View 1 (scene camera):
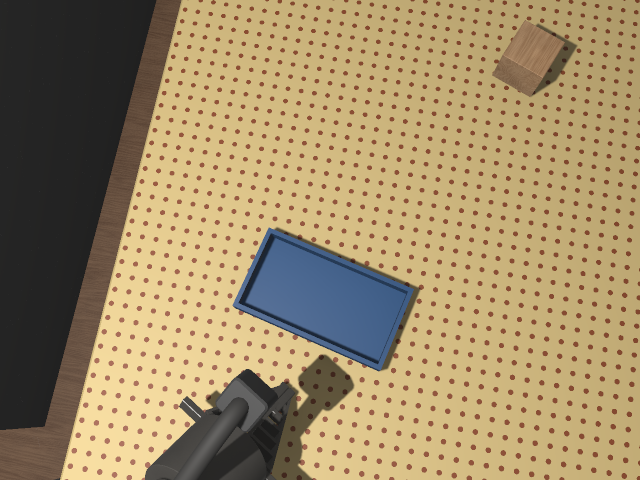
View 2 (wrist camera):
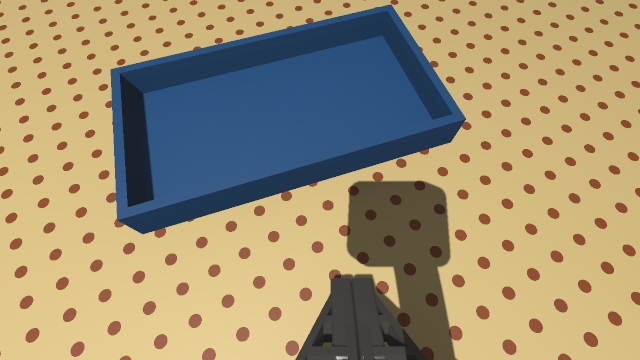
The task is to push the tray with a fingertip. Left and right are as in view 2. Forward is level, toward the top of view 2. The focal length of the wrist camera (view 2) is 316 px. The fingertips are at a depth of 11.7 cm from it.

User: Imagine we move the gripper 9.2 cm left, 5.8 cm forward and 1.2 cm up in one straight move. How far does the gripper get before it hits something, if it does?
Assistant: About 5.5 cm

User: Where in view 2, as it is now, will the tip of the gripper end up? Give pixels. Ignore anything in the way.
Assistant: (126, 139)

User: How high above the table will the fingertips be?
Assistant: 1.6 cm
